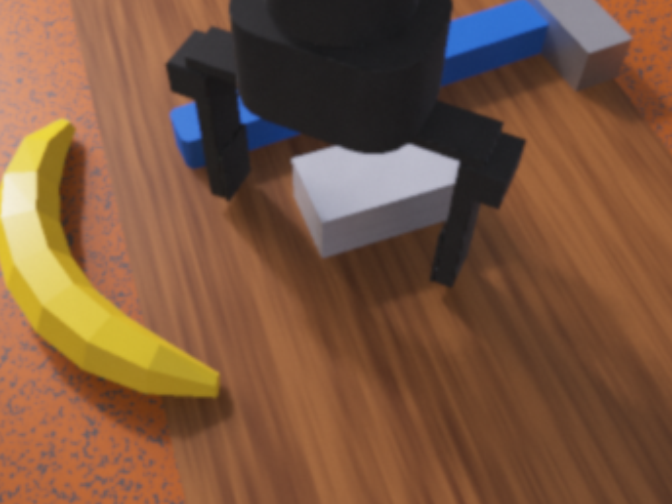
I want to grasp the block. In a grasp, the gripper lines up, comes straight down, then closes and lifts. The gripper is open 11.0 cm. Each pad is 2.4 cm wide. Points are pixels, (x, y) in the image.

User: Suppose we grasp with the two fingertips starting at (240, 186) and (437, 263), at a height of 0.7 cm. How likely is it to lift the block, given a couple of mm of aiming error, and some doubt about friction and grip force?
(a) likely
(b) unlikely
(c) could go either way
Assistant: c
